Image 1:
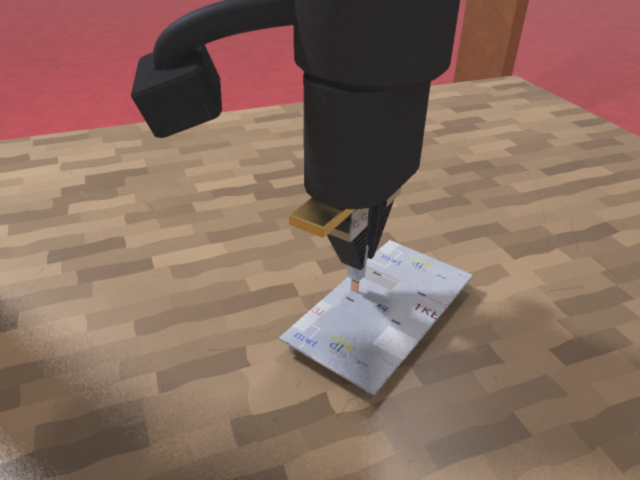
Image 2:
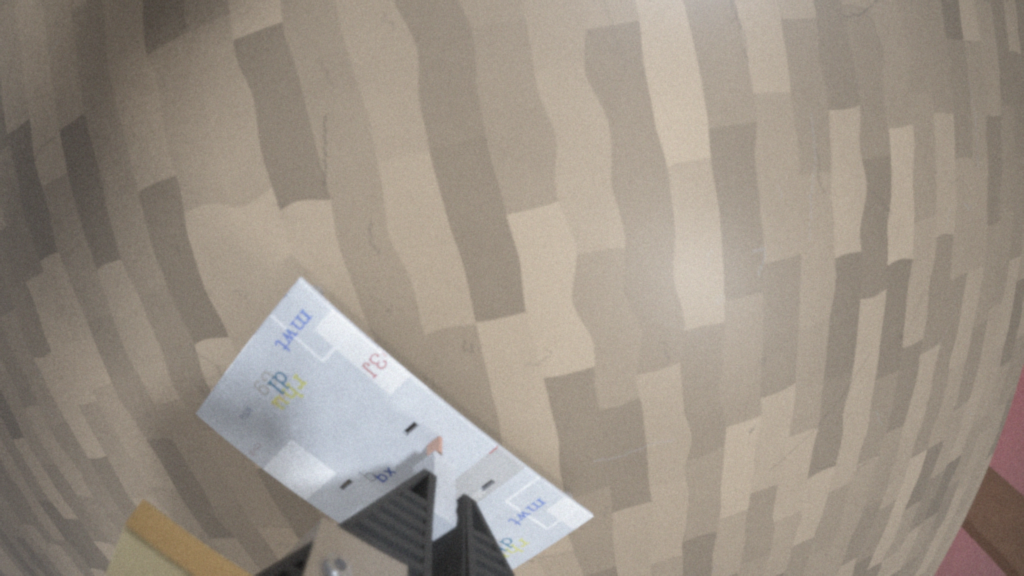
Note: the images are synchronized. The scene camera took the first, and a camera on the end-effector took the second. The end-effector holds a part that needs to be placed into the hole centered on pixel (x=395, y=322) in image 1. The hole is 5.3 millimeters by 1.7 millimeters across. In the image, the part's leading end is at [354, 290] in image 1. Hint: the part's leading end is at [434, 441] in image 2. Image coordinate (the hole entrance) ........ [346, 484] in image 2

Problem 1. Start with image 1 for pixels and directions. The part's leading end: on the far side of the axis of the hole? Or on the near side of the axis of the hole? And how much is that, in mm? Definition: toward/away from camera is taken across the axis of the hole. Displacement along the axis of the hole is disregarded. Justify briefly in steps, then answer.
Image 1: leading end at [354, 290], hole at [395, 322]
Image 2: leading end at [434, 441], hole at [346, 484]
Let g be the gap along the axis, d the offset away from image 1's camera, and s the offset to the right in image 1
s ≈ -25.2 mm
In image 1 it looks 14.1 mm out along the axis: 0.73 g + 0.68 d + 0.04 s = 14.1
In image 2 it looks 19.9 mm across the axis (right is positive): 1.0 d + 0.08 s = 19.9
Solving: g = 0.3 mm, d = 21.9 mm
=> Far side, 21.9 mm
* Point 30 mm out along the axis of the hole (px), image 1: [401, 279]
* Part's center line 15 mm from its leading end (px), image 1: [356, 270]
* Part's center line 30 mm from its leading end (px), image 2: [433, 520]
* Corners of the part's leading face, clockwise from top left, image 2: [427, 444], [439, 435], [442, 437], [430, 447]
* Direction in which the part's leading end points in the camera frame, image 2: [-0.11, -0.36, 0.93]
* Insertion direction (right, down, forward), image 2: [-0.08, -0.33, 0.94]
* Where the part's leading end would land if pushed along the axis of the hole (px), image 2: [434, 440]
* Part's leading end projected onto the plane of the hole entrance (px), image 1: [354, 291]
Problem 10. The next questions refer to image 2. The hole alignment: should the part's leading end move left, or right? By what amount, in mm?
Left, 22.6 mm
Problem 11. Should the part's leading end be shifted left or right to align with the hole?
Left
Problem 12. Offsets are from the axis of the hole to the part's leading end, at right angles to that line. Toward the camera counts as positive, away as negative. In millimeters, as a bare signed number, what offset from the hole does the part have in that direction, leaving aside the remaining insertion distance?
24.6
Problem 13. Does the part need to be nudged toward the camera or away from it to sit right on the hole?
Away from it
